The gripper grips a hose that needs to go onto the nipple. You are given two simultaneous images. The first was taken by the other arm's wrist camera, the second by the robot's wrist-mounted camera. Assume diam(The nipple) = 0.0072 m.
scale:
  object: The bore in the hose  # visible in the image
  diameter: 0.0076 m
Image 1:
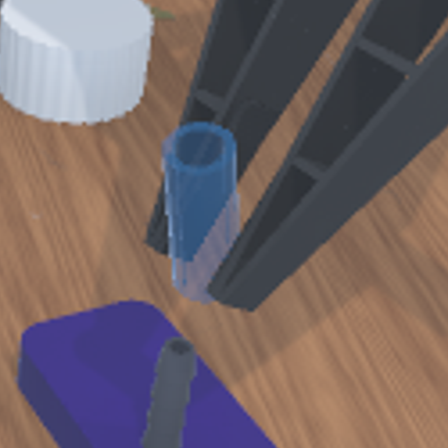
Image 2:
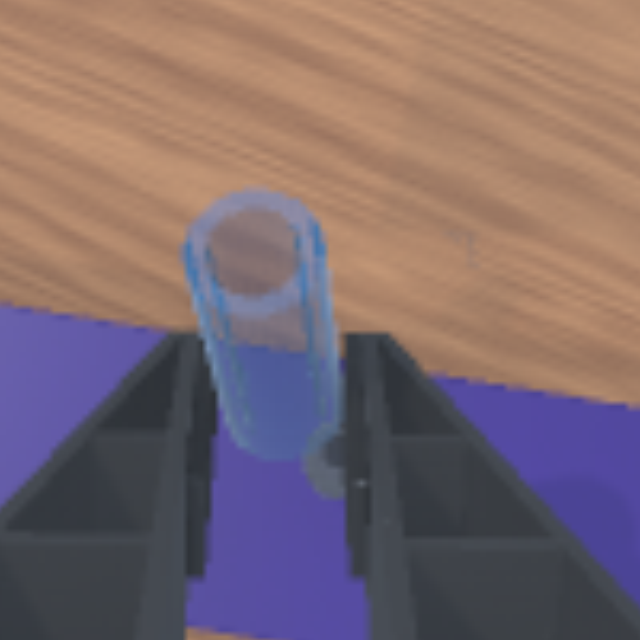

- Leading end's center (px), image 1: (206, 277)
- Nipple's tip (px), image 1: (179, 347)
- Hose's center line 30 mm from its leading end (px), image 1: (199, 151)
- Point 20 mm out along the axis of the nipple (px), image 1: (196, 258)
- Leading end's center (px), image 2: (283, 406)
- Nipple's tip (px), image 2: (339, 450)
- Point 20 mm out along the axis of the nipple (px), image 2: (342, 433)
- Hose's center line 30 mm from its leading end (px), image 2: (254, 256)
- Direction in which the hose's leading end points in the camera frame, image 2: [0.06, 0.42, 0.91]
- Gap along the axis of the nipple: 20 mm
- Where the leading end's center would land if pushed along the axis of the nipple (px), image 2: (286, 425)
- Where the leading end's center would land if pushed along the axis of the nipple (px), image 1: (188, 369)
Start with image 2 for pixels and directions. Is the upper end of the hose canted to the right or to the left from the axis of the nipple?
Left
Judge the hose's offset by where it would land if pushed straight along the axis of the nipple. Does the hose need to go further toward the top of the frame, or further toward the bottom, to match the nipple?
Further toward the bottom
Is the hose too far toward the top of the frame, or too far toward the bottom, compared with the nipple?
Too far toward the top
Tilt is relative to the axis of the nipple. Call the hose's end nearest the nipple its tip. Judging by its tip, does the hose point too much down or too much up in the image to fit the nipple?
down
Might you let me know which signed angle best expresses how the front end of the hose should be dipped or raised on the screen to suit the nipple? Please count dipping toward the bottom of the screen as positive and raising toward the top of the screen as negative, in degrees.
-16.8°
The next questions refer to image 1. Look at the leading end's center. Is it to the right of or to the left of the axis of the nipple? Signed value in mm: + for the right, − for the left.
2
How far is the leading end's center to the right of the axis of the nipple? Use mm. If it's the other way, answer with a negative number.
2
